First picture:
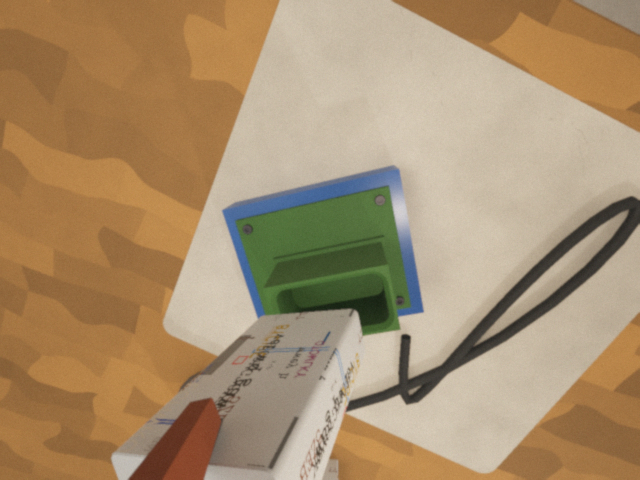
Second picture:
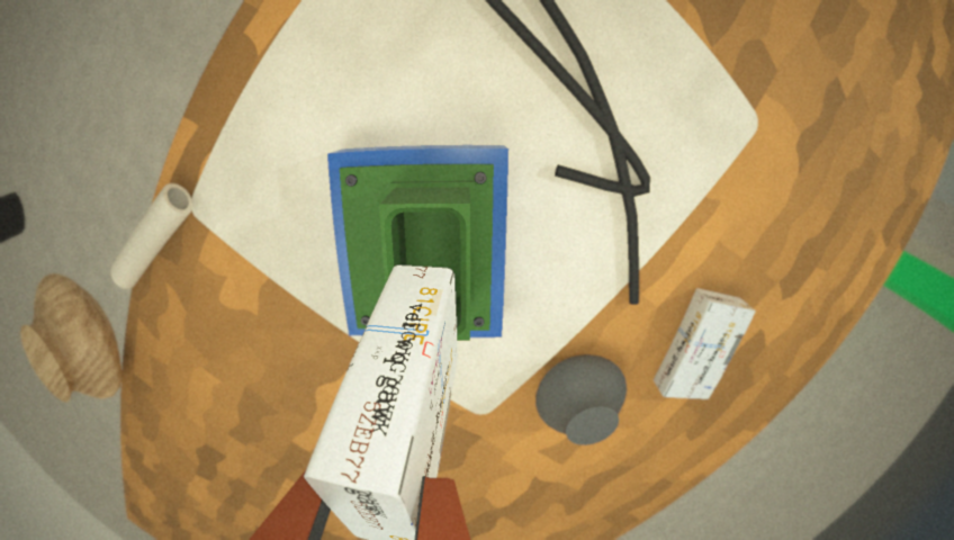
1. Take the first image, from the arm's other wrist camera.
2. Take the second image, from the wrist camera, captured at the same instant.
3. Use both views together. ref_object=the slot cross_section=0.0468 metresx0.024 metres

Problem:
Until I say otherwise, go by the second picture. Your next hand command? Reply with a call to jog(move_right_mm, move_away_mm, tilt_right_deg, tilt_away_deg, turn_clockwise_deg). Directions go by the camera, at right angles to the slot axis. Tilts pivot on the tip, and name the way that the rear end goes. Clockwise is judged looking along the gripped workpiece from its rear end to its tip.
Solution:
jog(-3.3, -7.8, 3, -13, 0)

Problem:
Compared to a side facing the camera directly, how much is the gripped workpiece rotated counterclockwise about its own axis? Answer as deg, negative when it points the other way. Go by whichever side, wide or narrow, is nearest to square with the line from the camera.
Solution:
16
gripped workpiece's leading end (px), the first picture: [310, 334]
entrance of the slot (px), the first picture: [332, 309]
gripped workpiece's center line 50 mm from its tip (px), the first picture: [243, 431]
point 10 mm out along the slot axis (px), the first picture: [330, 321]
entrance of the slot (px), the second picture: [426, 277]
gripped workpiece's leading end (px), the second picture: [427, 318]
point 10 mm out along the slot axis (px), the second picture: [423, 289]
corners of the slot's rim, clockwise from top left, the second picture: [389, 213], [460, 213], [461, 333], [398, 332]
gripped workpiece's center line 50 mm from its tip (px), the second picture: [390, 452]
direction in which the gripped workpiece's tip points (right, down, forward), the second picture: [0.10, -0.56, 0.82]
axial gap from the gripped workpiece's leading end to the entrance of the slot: 0.015 m
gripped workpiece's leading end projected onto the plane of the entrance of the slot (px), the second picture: [431, 298]
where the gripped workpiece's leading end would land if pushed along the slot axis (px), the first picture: [314, 315]

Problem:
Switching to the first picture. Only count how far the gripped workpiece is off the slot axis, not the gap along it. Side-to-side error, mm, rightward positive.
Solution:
-7 mm
